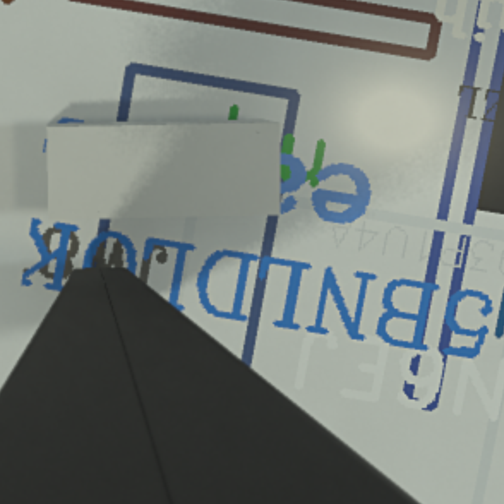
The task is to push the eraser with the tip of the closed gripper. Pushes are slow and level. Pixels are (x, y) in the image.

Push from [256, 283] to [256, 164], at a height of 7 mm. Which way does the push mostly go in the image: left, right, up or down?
up

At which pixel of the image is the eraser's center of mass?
[159, 167]

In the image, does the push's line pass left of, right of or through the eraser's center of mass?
Right of it

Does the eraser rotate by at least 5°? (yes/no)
yes
